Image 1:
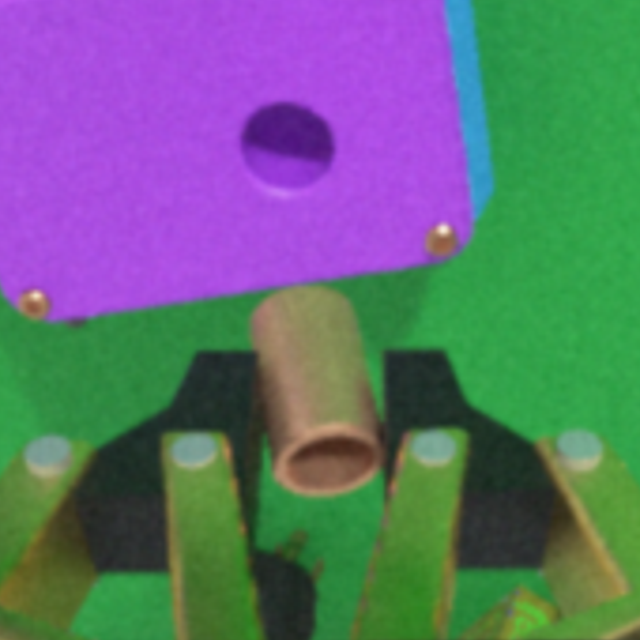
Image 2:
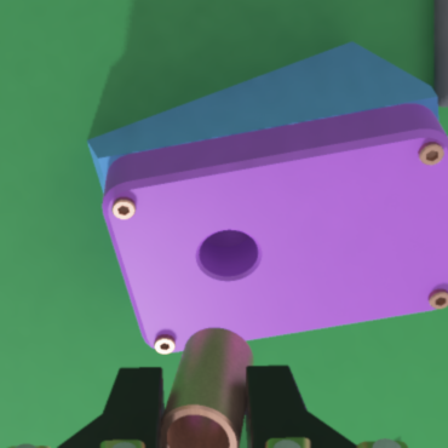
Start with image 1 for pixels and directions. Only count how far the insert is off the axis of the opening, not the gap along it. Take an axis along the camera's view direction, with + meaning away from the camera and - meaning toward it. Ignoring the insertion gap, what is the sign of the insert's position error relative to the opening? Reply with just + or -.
+

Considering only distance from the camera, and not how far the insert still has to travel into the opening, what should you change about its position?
Move it closer to the camera

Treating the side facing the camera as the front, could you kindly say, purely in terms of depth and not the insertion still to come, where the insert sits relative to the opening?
Behind it

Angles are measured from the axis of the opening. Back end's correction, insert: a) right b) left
b

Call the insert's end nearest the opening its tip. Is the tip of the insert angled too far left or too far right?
Too far left

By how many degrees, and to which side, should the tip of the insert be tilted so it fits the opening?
13° to the right

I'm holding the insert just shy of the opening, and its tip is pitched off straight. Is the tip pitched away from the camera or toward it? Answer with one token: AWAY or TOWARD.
TOWARD

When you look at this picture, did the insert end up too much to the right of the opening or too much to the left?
right
